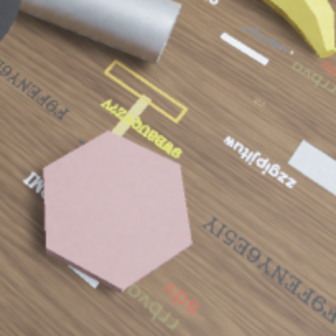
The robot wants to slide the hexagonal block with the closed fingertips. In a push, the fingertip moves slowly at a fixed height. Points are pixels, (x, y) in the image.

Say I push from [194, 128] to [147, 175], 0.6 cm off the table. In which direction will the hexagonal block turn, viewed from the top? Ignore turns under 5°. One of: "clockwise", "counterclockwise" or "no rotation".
no rotation
